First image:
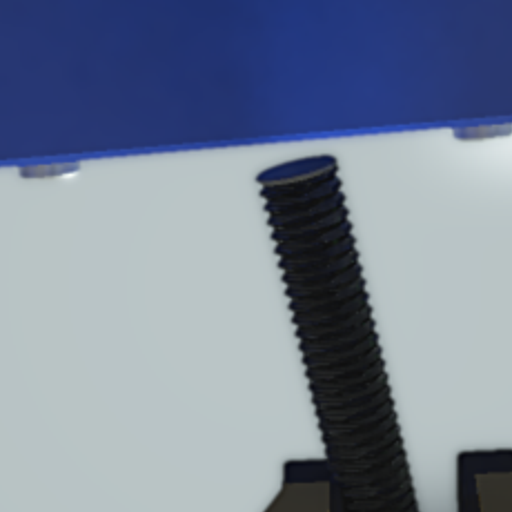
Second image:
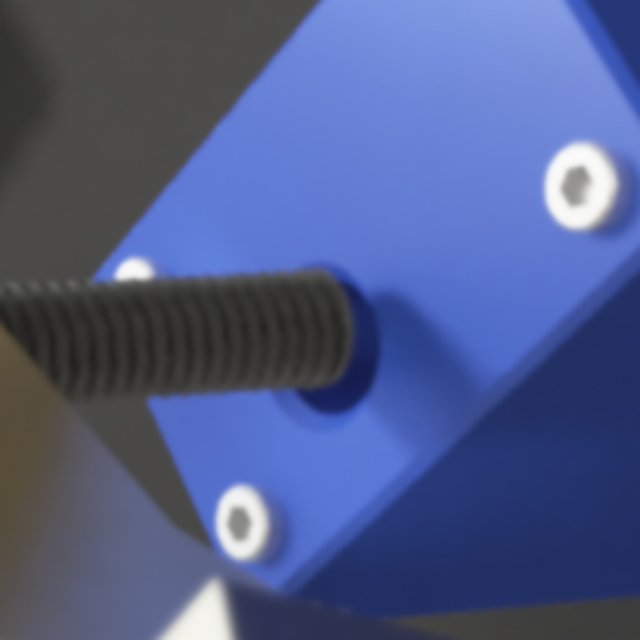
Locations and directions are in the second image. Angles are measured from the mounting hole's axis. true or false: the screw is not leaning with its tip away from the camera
true
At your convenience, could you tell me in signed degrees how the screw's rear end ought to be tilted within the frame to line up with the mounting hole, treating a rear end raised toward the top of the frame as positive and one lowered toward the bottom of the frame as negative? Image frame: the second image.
+3°
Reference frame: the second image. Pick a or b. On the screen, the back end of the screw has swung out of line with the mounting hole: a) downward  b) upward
a
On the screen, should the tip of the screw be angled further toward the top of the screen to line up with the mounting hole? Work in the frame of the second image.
No
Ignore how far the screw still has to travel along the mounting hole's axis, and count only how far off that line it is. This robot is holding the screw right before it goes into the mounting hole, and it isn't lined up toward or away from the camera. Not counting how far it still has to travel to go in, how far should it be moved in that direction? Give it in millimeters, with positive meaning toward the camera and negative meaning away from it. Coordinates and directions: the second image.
-4 mm
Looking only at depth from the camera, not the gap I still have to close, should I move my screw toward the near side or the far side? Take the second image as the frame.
Toward the far side.
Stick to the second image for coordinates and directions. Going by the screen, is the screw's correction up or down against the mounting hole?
The correction is down on the screen.
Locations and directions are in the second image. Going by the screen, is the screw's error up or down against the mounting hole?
The error is up on the screen.
